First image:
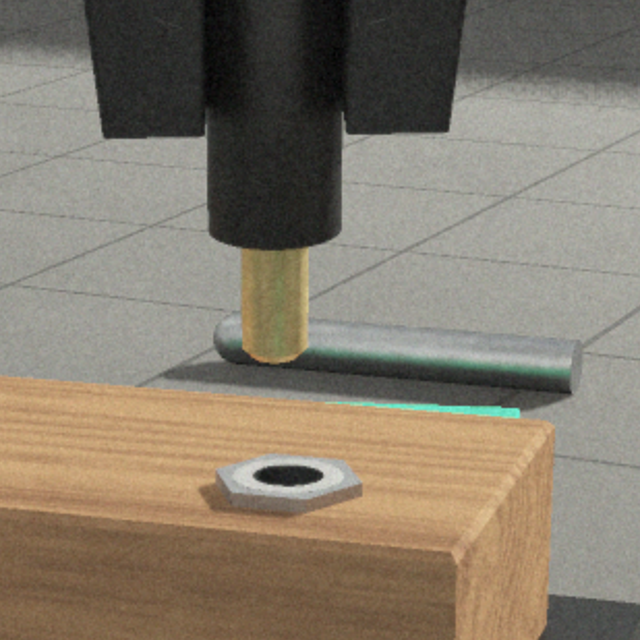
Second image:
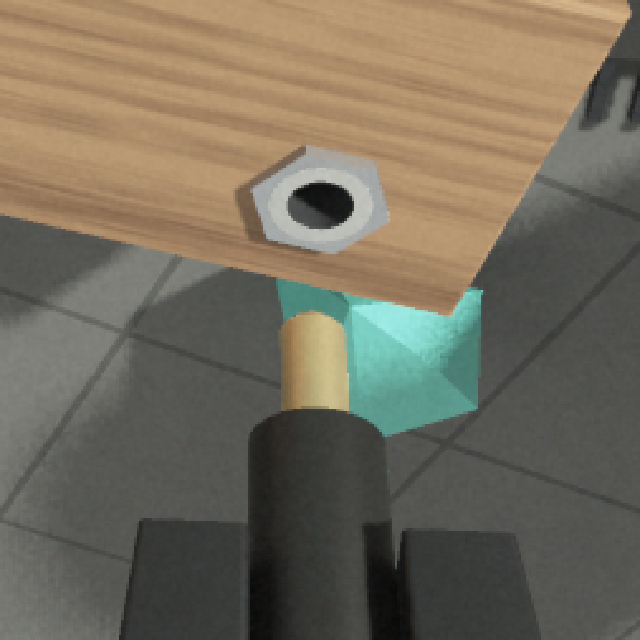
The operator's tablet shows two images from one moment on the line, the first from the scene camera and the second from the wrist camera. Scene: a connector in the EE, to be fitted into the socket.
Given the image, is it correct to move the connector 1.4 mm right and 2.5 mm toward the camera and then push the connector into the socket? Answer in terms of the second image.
Not yet. Swing the connector's back end 6.1° toward the camera, pivoting on its tip. Then make that move, and push it straight in.
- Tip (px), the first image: (274, 354)
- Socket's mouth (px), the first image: (288, 475)
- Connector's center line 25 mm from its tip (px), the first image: (274, 59)
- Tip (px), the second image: (311, 324)
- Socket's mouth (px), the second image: (320, 205)
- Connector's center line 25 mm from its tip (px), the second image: (323, 624)
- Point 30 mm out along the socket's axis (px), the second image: (339, 503)
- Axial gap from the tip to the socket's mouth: 11.5 mm
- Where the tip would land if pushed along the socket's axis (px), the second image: (306, 225)
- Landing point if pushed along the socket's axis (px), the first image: (274, 485)
